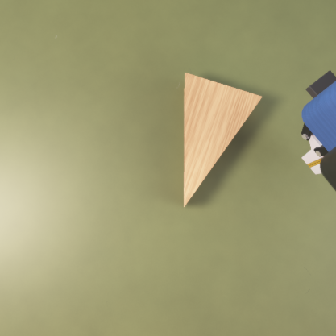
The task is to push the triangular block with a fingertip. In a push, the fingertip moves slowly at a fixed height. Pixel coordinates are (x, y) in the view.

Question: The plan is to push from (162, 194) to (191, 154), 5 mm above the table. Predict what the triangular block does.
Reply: It slides, and turns counterclockwise by about 25° (seen from above).
